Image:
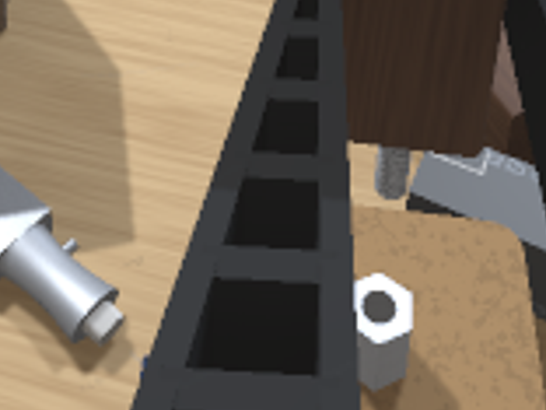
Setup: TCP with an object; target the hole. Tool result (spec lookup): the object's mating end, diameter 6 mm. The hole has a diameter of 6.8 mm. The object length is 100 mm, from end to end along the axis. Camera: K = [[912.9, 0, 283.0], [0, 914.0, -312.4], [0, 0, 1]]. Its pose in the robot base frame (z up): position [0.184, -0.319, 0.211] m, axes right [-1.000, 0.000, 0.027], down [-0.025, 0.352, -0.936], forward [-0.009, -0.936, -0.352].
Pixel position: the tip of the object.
(390, 186)
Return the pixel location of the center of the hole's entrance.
(378, 306)
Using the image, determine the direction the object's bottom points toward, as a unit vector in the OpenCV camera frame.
[-0.05, 0.93, 0.36]
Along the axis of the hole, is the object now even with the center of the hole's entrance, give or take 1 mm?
no
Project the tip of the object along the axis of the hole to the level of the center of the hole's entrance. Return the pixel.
(377, 321)
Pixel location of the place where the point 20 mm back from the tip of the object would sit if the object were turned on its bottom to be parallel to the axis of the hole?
(398, 98)
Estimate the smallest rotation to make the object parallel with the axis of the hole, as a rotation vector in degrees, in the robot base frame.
[1, 1, 0]
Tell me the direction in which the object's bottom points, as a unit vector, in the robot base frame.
[0.02, -0.01, -1.00]
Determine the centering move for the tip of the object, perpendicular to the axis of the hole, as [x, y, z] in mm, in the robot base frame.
[-0.4, -2.8, 0.0]
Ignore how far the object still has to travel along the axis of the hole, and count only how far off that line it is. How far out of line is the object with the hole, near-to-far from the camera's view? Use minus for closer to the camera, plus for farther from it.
-3 mm
